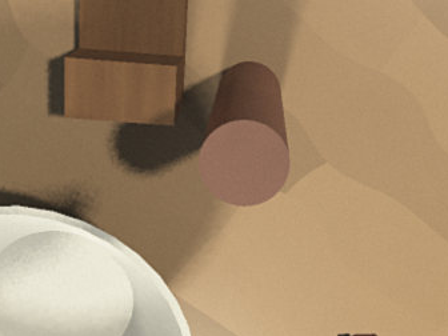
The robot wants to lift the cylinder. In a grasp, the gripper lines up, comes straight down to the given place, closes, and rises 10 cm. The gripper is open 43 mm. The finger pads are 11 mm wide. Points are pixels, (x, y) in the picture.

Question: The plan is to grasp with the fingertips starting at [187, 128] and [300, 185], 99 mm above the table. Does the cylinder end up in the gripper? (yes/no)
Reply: yes
